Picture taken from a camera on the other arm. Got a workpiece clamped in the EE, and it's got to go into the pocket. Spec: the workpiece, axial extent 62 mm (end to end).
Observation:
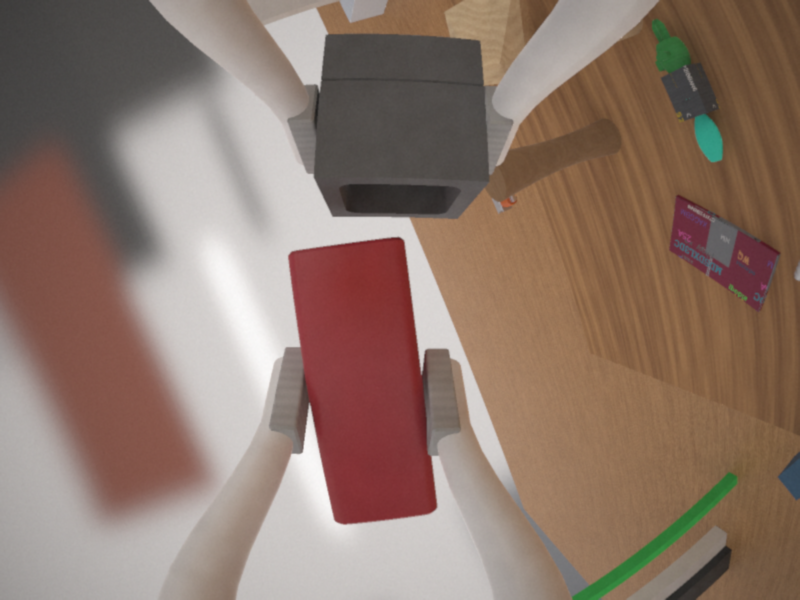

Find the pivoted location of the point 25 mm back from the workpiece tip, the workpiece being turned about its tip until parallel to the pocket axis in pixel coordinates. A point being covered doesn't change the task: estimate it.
(346, 358)

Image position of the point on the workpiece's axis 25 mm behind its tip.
(362, 356)

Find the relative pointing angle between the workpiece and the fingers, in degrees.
53

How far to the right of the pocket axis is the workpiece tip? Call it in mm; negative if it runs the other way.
-11.3

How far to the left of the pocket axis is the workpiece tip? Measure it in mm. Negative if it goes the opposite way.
11.3

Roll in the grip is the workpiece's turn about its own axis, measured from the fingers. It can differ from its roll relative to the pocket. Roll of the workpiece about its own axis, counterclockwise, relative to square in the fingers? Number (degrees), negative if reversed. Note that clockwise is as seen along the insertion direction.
0

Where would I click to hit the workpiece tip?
(348, 247)

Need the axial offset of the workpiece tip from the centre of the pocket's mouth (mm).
11.3

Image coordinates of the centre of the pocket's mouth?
(398, 200)

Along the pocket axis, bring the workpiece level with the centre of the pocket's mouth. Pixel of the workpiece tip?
(349, 199)

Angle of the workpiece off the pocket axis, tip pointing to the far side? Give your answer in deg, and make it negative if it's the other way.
-4

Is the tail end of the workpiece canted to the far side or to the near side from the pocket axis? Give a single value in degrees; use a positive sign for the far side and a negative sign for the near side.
4

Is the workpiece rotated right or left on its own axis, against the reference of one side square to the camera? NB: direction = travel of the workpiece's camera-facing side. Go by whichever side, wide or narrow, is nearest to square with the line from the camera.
Left

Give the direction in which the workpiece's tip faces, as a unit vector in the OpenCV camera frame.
[-0.13, -0.99, -0.05]
